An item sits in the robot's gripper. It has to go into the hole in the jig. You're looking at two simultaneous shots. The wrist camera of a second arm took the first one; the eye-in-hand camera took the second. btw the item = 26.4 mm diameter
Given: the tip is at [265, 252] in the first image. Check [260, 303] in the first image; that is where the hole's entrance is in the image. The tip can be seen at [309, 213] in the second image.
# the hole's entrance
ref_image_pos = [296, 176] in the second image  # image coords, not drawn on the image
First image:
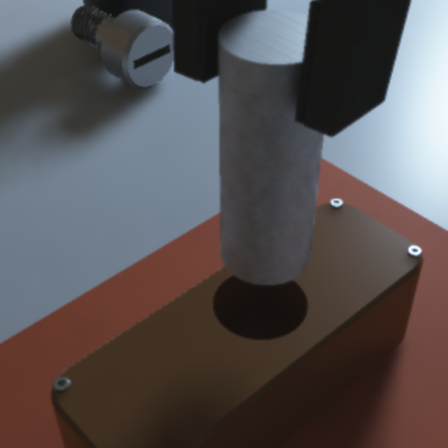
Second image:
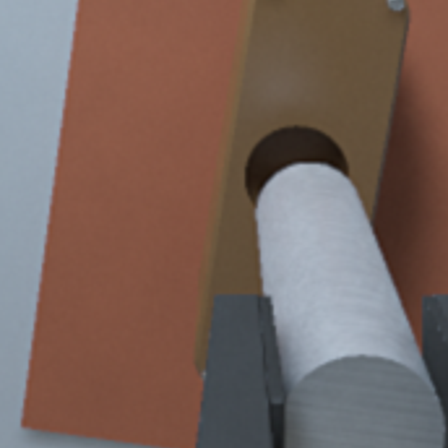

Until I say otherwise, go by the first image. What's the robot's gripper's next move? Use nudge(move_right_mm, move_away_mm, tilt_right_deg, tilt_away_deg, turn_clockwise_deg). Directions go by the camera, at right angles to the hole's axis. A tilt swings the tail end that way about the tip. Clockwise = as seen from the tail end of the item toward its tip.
nudge(-1.0, 0.1, 0, 0, 0)
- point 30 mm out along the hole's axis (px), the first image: [263, 231]
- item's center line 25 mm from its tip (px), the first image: [268, 185]
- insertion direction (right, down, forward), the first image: [0.01, 0.74, 0.67]
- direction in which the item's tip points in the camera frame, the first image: [0.01, 0.74, 0.67]
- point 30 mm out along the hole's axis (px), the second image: [309, 232]
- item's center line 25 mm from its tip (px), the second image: [322, 271]
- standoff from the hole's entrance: 22.0 mm
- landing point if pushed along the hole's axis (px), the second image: [299, 174]
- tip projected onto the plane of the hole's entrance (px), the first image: [263, 303]
